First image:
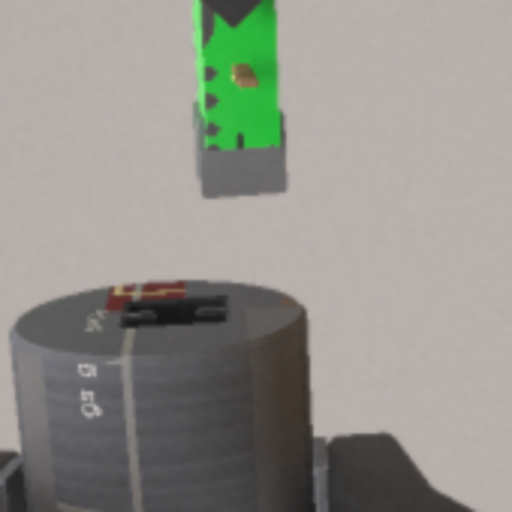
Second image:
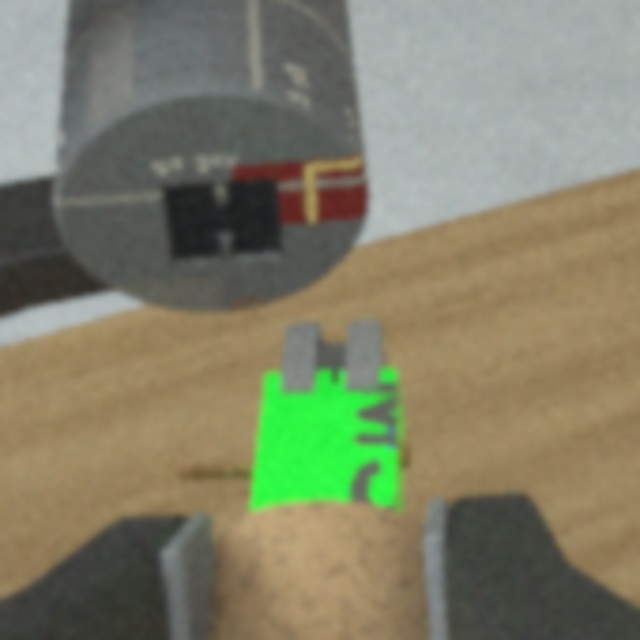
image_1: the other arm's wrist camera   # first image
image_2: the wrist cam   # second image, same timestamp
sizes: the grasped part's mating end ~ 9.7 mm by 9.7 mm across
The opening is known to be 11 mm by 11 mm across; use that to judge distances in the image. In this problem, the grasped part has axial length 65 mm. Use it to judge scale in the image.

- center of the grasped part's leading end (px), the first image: (240, 184)
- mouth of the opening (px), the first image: (175, 311)
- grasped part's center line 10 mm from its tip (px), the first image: (236, 100)
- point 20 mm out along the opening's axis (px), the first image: (164, 131)
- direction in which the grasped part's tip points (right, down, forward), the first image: [0.03, 0.94, 0.33]
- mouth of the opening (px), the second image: (223, 223)
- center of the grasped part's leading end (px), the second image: (338, 351)
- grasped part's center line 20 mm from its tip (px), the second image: (328, 508)
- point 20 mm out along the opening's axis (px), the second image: (229, 368)
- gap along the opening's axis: 11.9 mm
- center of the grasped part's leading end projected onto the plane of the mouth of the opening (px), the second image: (330, 268)
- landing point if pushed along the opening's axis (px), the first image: (245, 284)
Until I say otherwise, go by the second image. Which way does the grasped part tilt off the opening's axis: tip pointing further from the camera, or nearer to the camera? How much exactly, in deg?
0°
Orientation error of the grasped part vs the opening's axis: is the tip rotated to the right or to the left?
right
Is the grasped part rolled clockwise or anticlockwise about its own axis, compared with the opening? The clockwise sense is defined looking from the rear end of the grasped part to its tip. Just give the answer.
anticlockwise
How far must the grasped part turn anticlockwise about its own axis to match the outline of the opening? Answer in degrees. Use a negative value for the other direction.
-4
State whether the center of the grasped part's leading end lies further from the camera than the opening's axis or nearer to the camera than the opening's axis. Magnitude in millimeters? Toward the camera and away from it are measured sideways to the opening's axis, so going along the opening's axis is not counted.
further, 7.9 mm
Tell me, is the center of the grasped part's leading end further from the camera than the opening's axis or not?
yes
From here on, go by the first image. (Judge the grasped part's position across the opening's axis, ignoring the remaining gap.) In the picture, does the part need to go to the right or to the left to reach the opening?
It needs to go to the left.
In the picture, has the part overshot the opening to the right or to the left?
It has overshot to the right.
